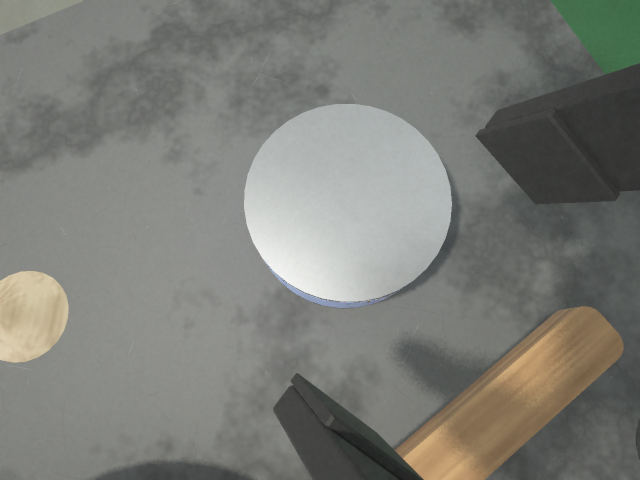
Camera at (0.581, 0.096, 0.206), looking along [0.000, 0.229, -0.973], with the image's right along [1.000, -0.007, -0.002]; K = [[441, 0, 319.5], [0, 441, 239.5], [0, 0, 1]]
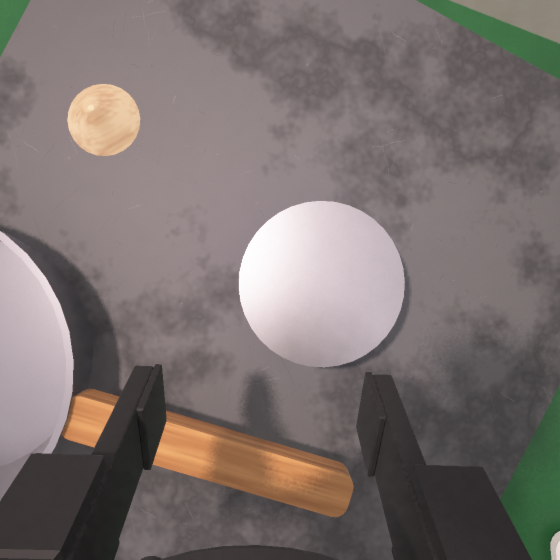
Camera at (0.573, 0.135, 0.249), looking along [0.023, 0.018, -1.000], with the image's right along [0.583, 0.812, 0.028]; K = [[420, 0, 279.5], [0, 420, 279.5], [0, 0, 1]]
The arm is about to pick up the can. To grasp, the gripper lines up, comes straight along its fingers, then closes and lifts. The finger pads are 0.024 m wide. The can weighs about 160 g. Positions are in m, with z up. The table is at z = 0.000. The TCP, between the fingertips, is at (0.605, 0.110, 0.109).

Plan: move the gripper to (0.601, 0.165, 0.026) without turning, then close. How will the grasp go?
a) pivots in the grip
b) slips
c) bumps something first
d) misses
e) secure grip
c
